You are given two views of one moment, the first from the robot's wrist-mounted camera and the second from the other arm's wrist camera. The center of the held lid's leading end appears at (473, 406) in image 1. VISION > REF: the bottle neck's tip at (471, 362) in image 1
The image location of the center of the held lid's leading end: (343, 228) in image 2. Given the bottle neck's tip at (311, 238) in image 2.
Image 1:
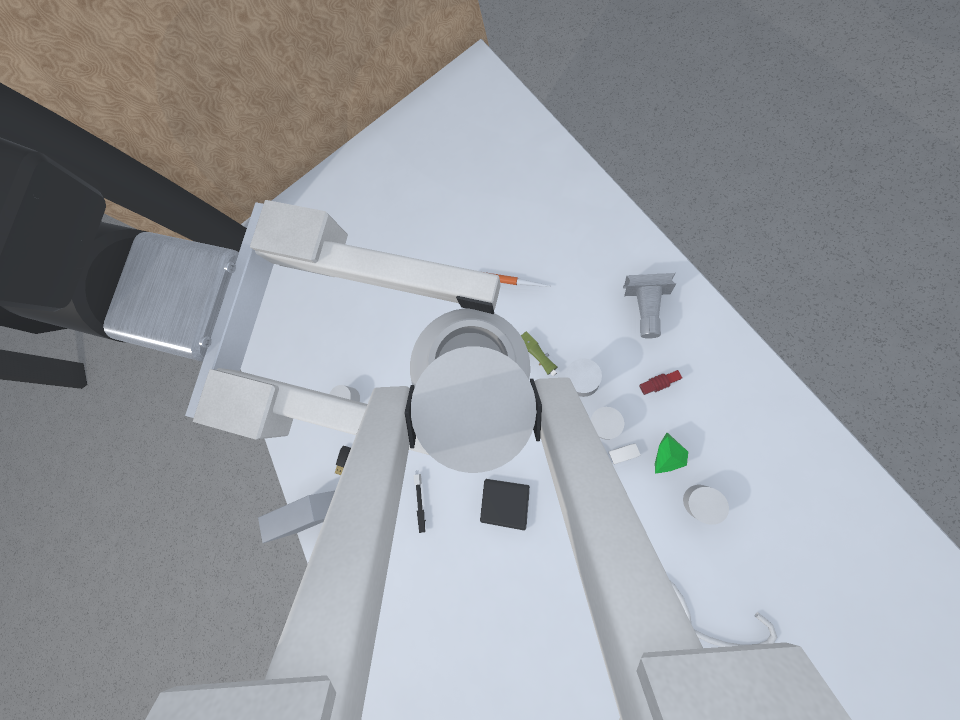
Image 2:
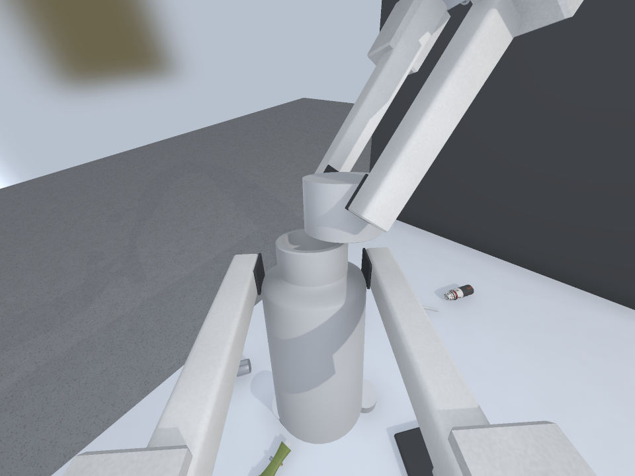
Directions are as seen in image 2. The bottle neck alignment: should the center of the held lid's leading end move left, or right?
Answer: Left

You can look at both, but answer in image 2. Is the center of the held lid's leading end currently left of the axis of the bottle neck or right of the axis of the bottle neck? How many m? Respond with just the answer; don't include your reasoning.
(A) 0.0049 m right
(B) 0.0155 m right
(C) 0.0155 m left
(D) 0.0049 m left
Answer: B

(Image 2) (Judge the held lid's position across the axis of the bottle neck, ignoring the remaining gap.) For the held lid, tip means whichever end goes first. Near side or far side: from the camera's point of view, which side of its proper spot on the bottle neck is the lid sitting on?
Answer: Far side

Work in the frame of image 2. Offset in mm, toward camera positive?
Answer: -5.5 mm

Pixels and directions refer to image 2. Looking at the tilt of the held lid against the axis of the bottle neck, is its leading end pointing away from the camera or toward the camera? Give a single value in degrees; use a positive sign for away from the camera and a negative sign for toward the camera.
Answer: 1

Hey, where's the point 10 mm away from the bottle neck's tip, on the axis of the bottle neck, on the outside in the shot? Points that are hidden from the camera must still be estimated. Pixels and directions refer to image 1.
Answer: (472, 360)

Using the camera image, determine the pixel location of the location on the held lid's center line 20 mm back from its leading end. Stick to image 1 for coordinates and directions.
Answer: (473, 408)

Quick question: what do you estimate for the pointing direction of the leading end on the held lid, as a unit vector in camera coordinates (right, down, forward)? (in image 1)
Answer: [-0.02, 0.09, 1.00]

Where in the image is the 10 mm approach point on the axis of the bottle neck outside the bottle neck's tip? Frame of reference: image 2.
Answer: (310, 218)

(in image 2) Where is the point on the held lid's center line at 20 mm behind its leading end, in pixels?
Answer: (344, 187)

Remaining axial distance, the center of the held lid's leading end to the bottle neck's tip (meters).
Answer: 0.0030 m

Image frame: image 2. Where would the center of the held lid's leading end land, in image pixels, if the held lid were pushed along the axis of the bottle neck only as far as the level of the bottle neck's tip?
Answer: (343, 234)

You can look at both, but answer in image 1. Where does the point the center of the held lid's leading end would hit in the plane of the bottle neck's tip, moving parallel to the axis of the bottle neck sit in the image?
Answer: (473, 405)
